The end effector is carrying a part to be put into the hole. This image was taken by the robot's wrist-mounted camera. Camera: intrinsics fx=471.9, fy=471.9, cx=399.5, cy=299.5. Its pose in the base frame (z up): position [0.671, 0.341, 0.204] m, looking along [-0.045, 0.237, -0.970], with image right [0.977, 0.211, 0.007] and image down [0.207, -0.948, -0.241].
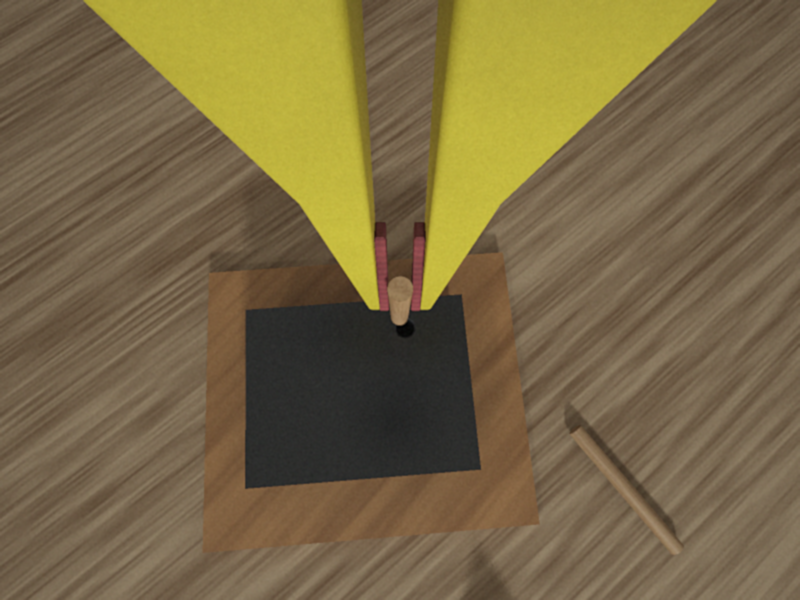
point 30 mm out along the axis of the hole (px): (406, 309)
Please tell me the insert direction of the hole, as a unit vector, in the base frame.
[0.00, 0.00, -1.00]
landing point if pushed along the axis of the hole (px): (399, 320)
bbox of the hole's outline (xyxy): [395, 318, 414, 336]
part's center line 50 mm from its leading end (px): (400, 294)
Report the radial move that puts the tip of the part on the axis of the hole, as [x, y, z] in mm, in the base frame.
[2.6, -2.1, 0.0]
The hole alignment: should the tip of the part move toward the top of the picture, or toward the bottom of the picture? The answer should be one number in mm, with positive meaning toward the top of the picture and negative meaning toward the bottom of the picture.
-3
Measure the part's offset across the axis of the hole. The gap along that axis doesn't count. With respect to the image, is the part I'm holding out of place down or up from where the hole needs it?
up
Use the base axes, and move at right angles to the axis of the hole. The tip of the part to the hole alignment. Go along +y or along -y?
-y
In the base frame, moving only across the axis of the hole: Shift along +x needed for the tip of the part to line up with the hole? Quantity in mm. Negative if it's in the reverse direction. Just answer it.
3
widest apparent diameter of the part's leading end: 17 px
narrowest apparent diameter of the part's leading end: 17 px
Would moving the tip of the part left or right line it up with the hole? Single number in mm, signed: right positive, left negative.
2
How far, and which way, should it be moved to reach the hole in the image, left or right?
2 mm right
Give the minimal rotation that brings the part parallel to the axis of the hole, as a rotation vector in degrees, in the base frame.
[-6, -1, 0]
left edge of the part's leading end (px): (391, 316)
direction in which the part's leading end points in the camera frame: [0.00, 0.14, 0.99]
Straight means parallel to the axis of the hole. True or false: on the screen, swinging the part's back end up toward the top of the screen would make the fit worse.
False
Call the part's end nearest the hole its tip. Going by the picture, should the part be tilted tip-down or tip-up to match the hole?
tip-down
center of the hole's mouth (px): (405, 327)
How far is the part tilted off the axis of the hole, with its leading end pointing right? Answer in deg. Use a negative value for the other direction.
0
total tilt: 6 deg
